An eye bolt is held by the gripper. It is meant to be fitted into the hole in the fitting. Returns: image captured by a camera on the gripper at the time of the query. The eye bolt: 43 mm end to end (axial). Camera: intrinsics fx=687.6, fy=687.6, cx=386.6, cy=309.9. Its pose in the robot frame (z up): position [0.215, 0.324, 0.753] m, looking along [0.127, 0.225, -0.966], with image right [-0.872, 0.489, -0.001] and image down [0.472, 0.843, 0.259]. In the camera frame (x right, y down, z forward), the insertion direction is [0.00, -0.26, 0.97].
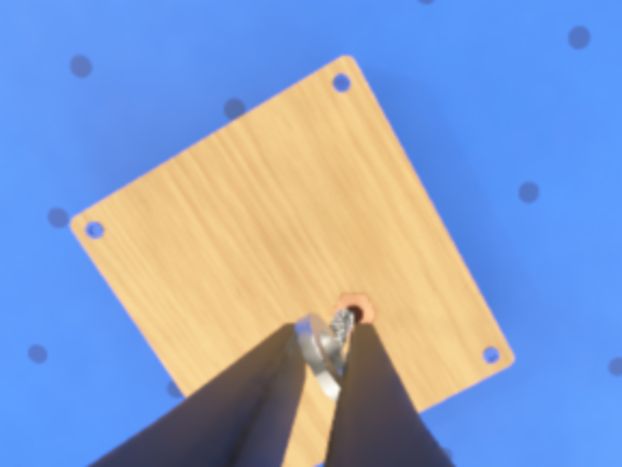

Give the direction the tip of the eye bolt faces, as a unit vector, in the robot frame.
[-0.02, 0.04, -1.00]

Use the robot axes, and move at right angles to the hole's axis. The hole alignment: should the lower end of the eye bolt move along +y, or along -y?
+y

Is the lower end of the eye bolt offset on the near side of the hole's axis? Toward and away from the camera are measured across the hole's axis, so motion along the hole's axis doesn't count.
yes

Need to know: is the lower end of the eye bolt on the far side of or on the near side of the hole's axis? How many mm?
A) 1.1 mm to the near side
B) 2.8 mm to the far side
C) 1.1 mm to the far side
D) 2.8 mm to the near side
D

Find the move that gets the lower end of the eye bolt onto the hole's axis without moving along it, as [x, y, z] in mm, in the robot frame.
[0.1, 3.6, 0.0]

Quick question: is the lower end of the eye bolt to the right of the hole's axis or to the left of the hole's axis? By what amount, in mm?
left, 2.3 mm

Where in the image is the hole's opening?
(353,314)

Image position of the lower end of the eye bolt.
(343,318)

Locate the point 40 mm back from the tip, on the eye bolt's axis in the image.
(323,369)

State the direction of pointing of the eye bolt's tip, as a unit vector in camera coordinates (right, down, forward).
[0.04, -0.23, 0.97]

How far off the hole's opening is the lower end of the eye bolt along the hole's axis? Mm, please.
15.1 mm

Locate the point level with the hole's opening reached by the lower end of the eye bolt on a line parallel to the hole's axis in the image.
(347,303)

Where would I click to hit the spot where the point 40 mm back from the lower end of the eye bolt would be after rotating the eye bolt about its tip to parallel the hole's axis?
(330,374)
